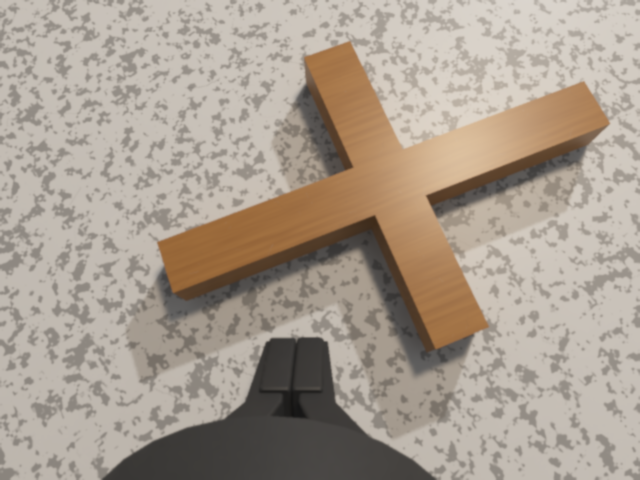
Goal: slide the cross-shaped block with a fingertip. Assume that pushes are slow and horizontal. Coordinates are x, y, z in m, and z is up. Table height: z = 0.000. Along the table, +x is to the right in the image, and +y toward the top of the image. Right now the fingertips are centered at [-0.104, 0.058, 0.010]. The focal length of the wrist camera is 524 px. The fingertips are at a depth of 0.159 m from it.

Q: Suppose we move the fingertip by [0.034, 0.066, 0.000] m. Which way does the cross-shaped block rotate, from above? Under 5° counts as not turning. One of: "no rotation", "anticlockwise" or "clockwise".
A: no rotation

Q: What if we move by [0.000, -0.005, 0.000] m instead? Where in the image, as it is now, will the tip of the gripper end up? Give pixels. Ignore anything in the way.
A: [297, 377]

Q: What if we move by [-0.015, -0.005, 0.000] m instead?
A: [246, 376]
